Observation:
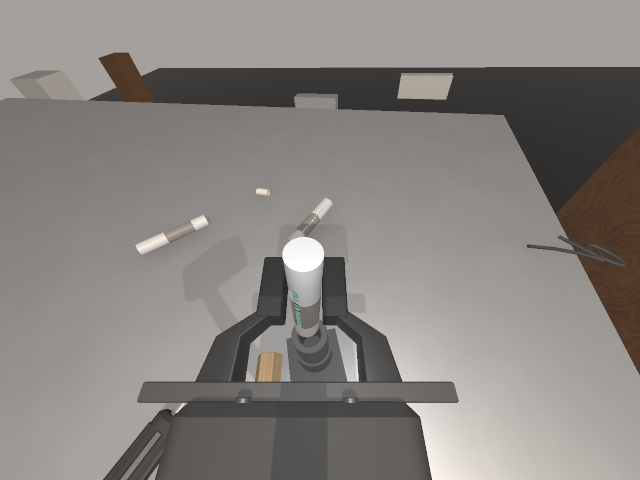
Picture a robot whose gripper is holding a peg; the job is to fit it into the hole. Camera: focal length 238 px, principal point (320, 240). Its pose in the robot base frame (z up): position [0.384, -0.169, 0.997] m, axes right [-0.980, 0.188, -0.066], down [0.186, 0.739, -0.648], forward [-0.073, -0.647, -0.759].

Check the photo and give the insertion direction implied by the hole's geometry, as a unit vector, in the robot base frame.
[0.00, 0.00, -1.00]

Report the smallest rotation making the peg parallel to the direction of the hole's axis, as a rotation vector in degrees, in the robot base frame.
[4, 5, 0]

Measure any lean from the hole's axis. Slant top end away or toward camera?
away

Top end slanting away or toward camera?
toward

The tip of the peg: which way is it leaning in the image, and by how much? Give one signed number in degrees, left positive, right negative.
4.1°

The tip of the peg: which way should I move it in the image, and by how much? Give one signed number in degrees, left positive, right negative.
-4.1°

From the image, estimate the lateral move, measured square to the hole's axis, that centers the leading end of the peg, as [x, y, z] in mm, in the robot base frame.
[0.1, 0.1, 0.0]

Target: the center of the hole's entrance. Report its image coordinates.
(309, 333)

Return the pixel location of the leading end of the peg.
(306, 324)

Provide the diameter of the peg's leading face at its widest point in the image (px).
24

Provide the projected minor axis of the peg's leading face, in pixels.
23

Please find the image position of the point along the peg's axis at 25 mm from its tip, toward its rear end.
(306, 311)

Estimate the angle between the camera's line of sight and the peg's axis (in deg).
17.3

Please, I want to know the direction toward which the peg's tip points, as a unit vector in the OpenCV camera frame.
[-0.03, 0.60, 0.80]

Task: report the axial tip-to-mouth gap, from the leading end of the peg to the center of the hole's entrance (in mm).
18.1

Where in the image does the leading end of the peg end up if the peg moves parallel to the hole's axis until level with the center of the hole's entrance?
(309, 333)

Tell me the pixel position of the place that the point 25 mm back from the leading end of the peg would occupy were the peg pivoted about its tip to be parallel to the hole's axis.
(302, 309)
